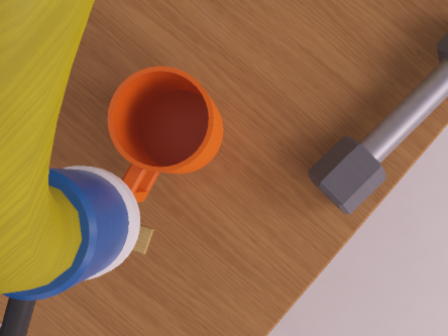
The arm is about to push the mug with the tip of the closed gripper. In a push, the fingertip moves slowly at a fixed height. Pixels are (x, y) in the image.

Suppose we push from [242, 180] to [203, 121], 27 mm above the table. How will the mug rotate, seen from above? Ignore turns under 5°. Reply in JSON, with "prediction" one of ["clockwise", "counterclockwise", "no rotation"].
{"prediction": "counterclockwise"}
